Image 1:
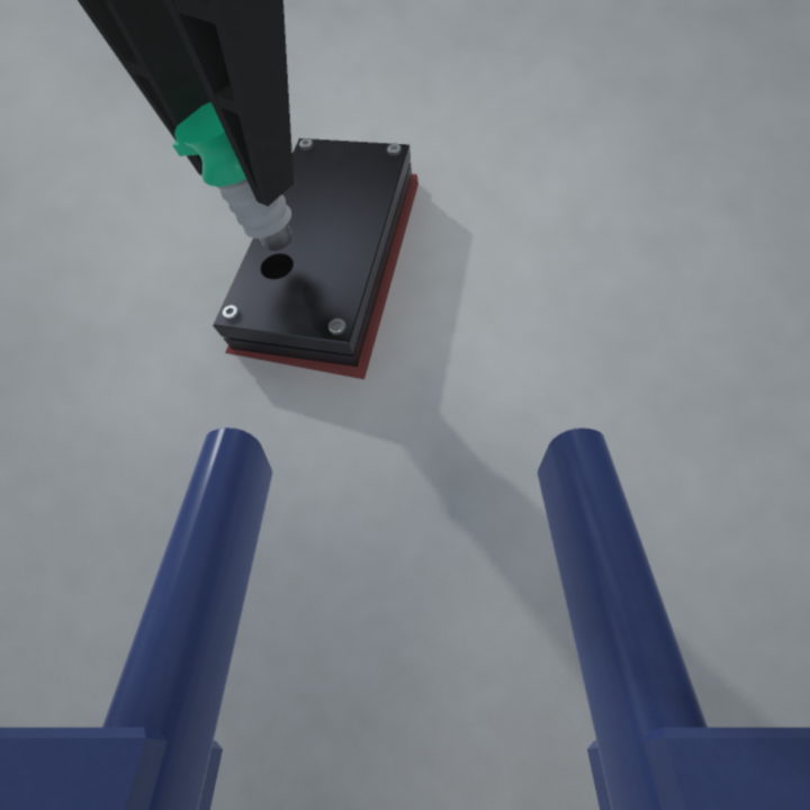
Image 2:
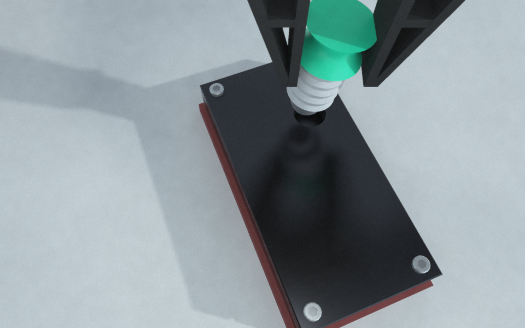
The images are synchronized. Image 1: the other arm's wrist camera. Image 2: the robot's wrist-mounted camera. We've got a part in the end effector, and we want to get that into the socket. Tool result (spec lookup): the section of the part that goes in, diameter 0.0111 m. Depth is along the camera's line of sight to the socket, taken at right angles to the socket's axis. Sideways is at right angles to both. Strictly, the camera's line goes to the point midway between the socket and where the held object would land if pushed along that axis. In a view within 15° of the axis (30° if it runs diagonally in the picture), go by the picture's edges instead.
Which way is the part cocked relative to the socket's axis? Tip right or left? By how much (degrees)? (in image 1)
5° right
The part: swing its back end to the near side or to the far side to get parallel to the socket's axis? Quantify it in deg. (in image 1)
8° to the near side
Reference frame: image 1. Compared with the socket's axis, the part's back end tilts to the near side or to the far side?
Far side
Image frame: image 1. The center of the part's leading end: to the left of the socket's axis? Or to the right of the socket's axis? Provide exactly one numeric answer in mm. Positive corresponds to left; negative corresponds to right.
-4.5
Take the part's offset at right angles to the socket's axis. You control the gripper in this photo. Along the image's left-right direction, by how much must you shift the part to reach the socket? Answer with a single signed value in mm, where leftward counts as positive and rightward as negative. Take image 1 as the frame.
+4.5 mm
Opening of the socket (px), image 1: [276, 266]
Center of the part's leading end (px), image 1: [279, 241]
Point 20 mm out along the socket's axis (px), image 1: [256, 223]
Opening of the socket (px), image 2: [309, 112]
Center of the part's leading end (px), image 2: [304, 104]
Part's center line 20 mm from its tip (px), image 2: [320, 70]
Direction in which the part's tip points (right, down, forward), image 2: [-0.16, 0.42, 0.89]
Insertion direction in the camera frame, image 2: [0.00, 0.43, 0.90]
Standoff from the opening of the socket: 11.0 mm
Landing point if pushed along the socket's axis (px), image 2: [301, 120]
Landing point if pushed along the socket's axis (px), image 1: [288, 263]
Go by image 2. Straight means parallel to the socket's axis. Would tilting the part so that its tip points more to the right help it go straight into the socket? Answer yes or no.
yes
